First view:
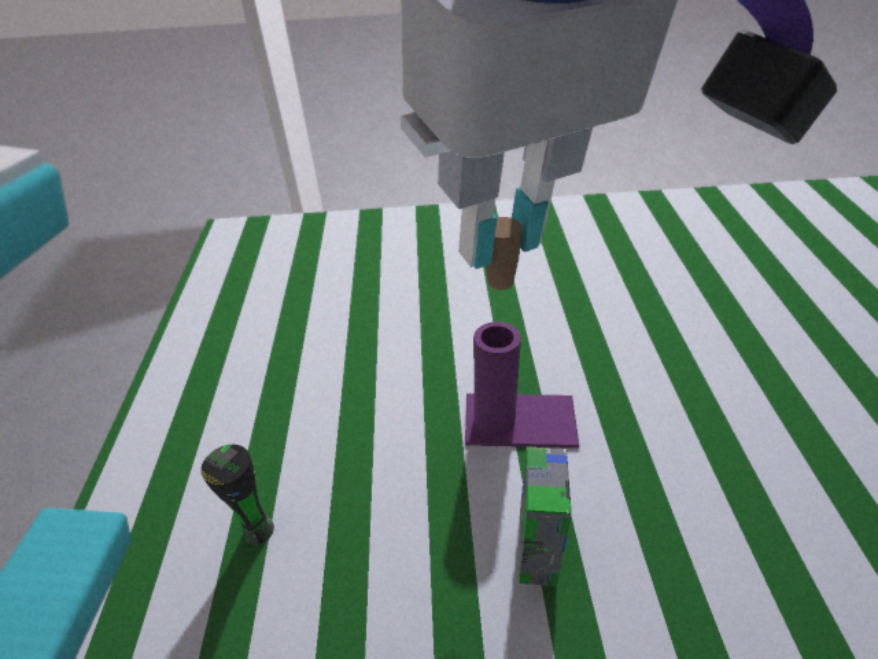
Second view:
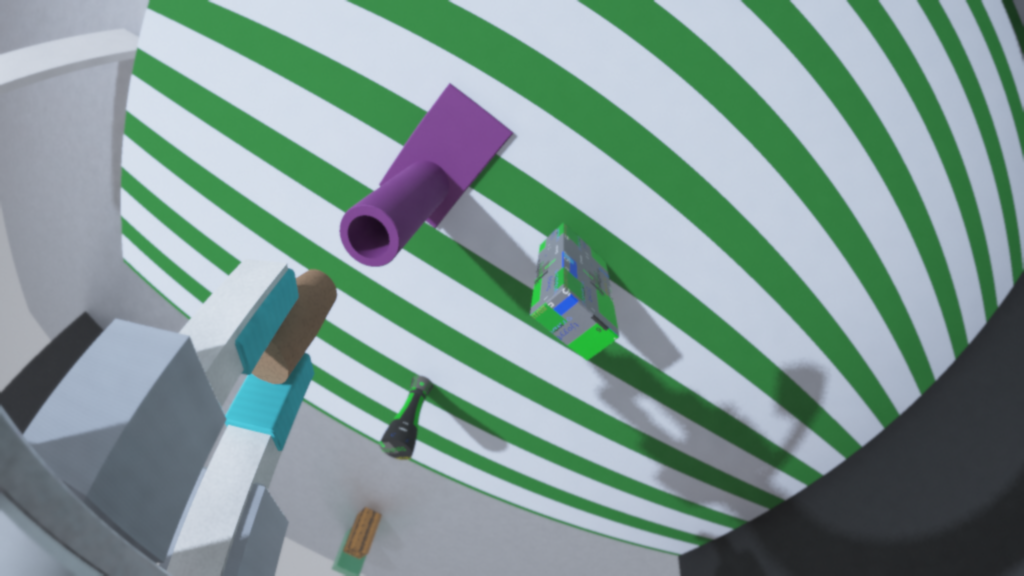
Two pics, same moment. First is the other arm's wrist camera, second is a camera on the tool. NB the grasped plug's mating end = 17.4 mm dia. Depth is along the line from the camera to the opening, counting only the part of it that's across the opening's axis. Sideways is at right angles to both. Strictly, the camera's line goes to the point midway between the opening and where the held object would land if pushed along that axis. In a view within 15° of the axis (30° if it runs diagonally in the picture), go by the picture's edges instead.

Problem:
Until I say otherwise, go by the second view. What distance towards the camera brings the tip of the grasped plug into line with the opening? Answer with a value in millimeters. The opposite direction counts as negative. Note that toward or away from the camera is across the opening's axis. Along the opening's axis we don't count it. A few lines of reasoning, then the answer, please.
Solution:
The second view: tip at (318, 288), opening at (368, 237)
The first view: tip at (500, 282), opening at (497, 336)
Let g be the gap along the axis, d the offset away from the second view's camera, and s the offset downward in the second view
s ≈ 0.3 mm
In the second view it looks 21.8 mm out along the axis: 0.58 g + 0.81 d = 21.8
In the first view it looks 0.9 mm across the axis (right is positive): -0.99 d - 0.16 s = 0.9
Solving: g = 38.9 mm, d = -1.0 mm
Answer: -1.0
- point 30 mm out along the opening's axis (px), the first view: (498, 294)
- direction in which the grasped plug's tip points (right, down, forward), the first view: [0.04, 0.74, 0.67]
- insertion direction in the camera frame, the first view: [0.04, 0.74, 0.67]
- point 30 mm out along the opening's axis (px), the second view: (330, 275)
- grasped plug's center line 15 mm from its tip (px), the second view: (293, 316)
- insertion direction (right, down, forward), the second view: [0.12, -0.51, 0.85]
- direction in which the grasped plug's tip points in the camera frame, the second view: [0.12, -0.51, 0.85]
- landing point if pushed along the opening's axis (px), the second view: (370, 236)
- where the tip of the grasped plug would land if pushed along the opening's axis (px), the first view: (498, 337)
